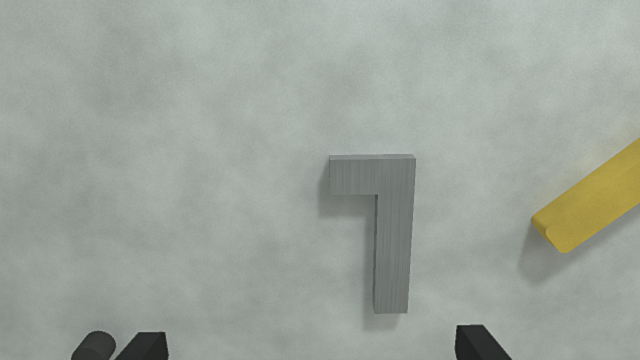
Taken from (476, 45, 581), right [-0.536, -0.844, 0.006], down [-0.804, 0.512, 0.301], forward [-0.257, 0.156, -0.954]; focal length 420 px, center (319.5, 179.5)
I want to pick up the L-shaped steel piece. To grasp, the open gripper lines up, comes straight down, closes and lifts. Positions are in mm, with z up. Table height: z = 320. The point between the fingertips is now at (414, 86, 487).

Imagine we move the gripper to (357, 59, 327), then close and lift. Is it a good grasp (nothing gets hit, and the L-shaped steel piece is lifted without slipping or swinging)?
Yes

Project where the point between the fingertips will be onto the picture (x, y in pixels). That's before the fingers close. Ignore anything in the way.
(396, 220)
